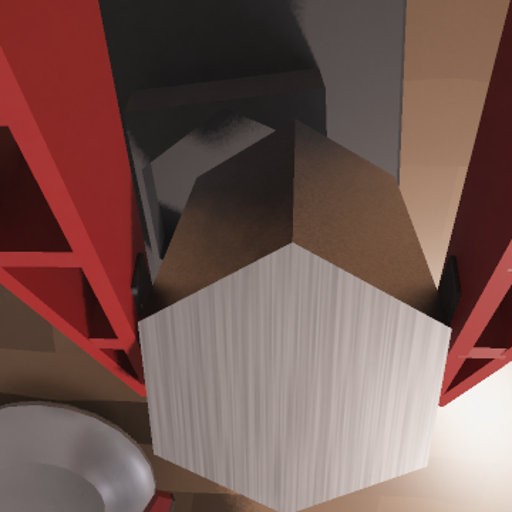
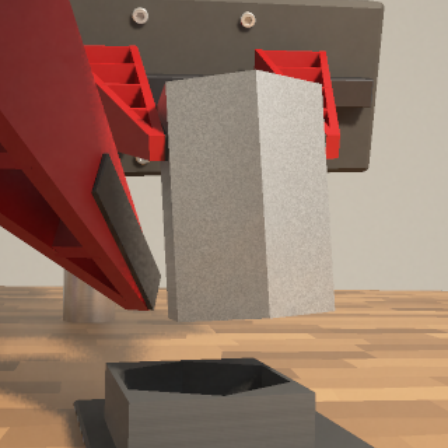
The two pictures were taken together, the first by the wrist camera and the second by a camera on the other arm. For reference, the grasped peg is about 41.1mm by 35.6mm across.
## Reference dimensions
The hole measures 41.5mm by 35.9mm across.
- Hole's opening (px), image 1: x=235, y=207
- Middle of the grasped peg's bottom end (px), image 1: x=292, y=230
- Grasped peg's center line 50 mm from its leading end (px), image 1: x=289, y=386
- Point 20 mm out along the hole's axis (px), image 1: x=233, y=254
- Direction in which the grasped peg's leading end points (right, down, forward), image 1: [0.11, -0.54, 0.84]
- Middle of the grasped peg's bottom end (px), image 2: x=249, y=314
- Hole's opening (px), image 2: x=201, y=376
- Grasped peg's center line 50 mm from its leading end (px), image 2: x=237, y=103
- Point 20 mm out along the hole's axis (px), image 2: x=203, y=289
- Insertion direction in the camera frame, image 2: [-0.03, 1.00, 0.02]
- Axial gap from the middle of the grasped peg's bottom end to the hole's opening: 13.9 mm
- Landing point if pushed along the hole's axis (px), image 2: x=247, y=373
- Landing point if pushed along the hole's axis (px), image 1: x=289, y=199
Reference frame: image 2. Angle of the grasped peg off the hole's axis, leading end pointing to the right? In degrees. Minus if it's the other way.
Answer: 4
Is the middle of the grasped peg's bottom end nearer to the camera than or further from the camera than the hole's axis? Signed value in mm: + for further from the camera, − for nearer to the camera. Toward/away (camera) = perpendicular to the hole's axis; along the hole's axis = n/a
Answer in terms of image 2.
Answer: 3.6
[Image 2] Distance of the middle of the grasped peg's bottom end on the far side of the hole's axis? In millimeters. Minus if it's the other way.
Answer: 3.6
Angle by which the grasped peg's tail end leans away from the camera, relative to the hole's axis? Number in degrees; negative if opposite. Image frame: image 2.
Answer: 4
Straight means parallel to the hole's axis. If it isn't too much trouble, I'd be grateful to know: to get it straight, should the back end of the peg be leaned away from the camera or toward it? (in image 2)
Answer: Toward
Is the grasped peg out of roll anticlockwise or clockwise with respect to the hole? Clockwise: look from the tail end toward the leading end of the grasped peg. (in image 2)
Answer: Clockwise
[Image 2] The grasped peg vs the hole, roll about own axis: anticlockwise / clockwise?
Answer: Clockwise
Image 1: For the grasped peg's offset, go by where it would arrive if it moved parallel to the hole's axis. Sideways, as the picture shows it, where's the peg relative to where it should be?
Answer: Too far right
